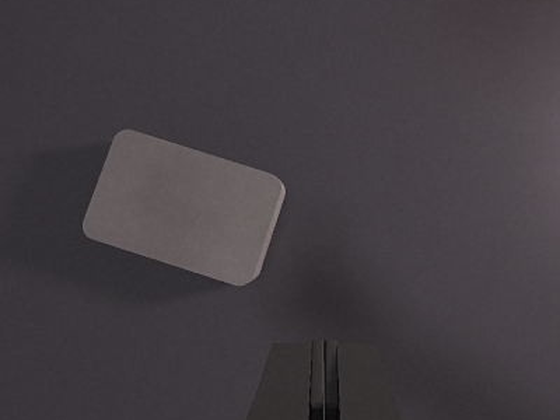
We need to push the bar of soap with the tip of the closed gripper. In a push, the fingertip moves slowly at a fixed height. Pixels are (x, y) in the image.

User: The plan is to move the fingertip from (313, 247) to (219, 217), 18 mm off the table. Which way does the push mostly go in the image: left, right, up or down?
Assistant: left

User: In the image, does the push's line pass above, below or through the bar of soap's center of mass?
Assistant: Through it

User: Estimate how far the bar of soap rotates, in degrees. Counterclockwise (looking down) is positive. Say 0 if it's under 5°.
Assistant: 0
